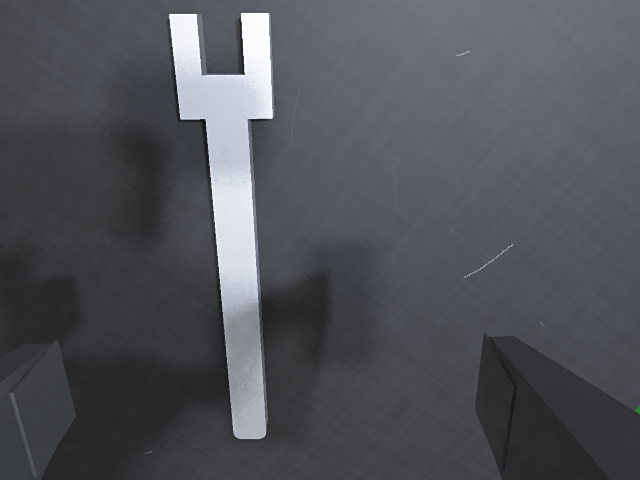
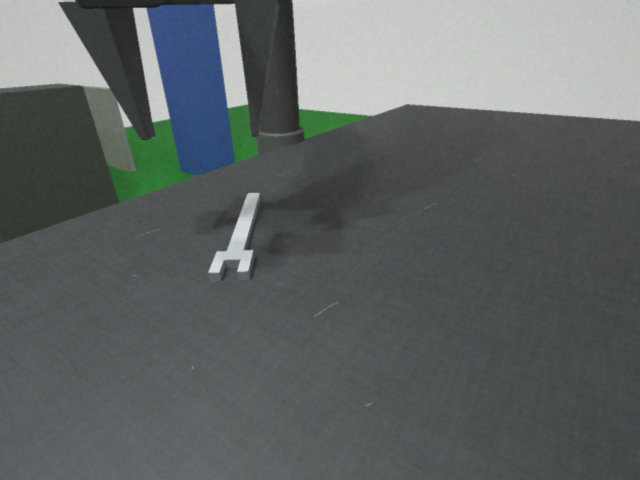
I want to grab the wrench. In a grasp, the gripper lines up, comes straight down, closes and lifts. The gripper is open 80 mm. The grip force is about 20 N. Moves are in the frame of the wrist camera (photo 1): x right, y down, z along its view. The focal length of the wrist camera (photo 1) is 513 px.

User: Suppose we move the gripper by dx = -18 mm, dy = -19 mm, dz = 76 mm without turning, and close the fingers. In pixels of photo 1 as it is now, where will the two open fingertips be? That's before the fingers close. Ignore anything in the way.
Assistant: [123, 263] and [356, 259]

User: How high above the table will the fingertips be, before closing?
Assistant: 16 mm

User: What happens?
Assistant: The fingers miss it, and close on air.

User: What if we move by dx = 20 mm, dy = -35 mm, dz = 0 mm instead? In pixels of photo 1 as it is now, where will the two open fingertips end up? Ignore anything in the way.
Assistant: [170, 199] and [581, 192]

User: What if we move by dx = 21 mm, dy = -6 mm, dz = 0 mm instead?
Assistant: [174, 347] and [585, 340]

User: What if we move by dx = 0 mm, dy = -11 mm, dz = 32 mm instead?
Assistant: [129, 301] and [439, 296]

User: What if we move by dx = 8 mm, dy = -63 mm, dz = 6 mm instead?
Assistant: [121, 63] and [509, 56]

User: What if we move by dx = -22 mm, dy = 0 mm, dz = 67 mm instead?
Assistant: [101, 323] and [348, 319]

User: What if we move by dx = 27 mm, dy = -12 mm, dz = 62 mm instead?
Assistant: [249, 288] and [502, 284]

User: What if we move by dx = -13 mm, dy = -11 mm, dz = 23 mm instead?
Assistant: [61, 308] and [395, 303]

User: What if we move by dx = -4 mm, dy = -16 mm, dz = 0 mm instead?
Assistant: [48, 295] and [459, 288]
